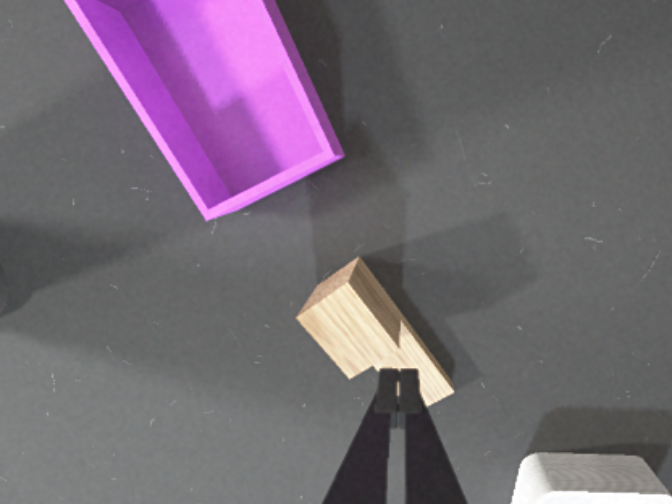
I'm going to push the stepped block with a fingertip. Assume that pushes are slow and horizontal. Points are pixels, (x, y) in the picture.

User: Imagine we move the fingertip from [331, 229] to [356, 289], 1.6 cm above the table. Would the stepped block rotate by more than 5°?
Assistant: No.
